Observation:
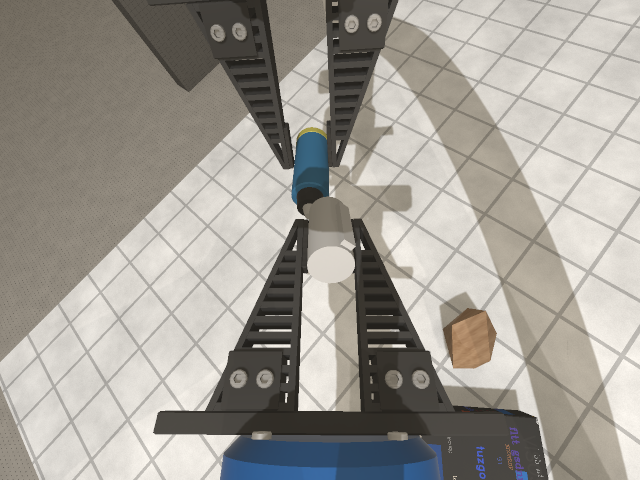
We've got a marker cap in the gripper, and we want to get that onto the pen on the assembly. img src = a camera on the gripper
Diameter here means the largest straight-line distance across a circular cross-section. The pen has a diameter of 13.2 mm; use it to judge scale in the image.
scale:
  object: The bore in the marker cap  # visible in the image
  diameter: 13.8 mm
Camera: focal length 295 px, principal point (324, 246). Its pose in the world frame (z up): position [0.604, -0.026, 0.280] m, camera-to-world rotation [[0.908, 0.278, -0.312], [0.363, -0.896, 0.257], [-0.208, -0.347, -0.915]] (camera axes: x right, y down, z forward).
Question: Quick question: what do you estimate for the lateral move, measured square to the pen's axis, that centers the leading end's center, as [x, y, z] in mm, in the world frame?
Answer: [-8.2, -4.7, -2.9]
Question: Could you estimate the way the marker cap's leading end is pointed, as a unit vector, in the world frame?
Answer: [-0.44, 0.73, -0.53]
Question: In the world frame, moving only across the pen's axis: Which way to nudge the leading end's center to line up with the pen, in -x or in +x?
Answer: -x
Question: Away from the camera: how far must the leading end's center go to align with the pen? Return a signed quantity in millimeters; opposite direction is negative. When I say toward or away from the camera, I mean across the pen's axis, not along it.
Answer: 5.2
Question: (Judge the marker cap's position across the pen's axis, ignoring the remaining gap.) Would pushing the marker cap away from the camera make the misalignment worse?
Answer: No
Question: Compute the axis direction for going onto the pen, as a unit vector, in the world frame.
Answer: [-0.41, 0.87, -0.27]
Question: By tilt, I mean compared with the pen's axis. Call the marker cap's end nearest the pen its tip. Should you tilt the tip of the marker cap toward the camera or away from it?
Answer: toward
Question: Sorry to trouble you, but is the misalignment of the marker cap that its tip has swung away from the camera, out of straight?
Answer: Yes
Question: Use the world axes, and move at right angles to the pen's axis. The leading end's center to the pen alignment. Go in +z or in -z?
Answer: -z
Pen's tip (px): (309, 216)
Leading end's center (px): (327, 213)
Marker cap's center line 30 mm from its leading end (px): (330, 254)
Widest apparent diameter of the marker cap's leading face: 37 px
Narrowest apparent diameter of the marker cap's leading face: 32 px
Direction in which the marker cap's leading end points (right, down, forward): [-0.02, -0.59, 0.81]
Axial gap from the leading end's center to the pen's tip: 2.6 mm
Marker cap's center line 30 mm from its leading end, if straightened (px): (327, 270)
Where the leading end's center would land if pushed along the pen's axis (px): (327, 209)
